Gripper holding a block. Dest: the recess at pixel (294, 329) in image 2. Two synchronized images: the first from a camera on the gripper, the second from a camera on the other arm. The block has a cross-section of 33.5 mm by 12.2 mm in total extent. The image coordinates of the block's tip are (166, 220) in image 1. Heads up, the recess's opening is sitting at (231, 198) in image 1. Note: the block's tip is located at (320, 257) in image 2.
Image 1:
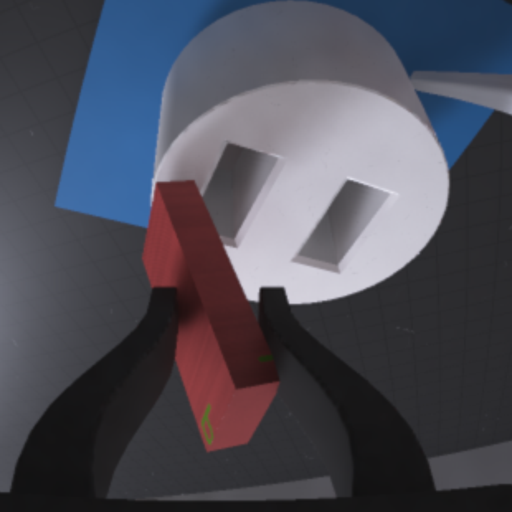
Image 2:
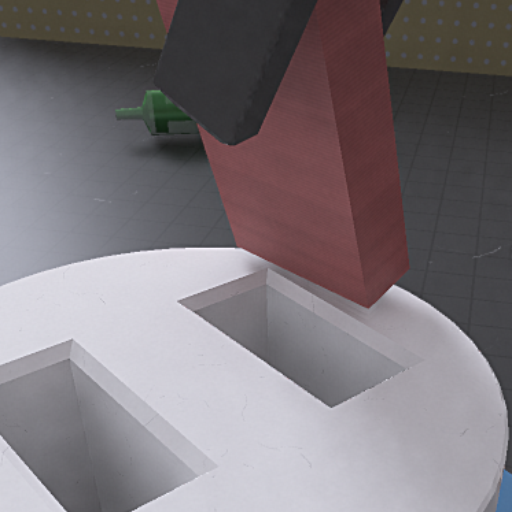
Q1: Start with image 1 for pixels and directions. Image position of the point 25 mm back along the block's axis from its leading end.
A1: (188, 279)
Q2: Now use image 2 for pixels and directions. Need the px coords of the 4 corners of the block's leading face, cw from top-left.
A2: (237, 246), (278, 211), (409, 268), (368, 309)
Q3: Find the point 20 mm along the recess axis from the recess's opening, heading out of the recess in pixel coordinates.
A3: (293, 220)
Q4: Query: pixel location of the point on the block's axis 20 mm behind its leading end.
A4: (300, 169)
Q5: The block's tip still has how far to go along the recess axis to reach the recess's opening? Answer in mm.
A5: 3 mm
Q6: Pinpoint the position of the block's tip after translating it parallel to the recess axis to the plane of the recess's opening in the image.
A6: (320, 271)
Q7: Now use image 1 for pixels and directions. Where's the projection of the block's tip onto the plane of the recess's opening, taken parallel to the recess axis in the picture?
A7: (167, 214)
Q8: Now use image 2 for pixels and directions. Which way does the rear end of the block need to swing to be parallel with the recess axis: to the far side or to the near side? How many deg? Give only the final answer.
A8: 14° to the far side
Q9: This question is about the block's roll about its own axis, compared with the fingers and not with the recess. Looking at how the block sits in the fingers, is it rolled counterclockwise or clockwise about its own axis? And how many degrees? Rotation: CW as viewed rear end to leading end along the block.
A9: 12° clockwise
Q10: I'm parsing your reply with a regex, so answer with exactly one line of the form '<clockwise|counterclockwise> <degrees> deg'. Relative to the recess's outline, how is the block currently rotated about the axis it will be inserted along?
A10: counterclockwise 7 deg
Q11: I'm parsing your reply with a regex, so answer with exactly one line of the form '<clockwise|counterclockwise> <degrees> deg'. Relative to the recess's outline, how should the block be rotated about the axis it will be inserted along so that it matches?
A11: clockwise 7 deg
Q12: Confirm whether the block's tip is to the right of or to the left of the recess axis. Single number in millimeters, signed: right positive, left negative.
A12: +5
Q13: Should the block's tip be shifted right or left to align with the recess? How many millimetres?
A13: 5 mm left
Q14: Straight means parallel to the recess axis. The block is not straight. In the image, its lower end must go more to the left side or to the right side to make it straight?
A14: left
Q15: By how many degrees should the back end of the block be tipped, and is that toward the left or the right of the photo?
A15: 11°, toward the right.
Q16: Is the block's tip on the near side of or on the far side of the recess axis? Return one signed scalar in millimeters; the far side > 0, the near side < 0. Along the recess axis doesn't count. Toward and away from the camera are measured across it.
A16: +21
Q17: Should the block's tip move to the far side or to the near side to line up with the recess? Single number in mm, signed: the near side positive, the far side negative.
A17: +21
